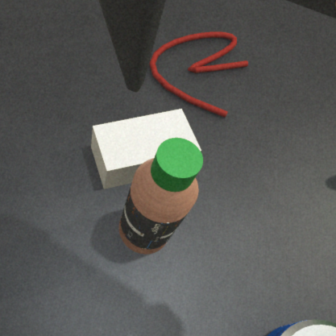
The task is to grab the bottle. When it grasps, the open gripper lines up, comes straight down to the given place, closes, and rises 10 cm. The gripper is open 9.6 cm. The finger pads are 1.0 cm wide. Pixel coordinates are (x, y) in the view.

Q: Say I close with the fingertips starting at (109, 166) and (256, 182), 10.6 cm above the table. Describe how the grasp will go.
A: It's held firmly, and lifts cleanly.
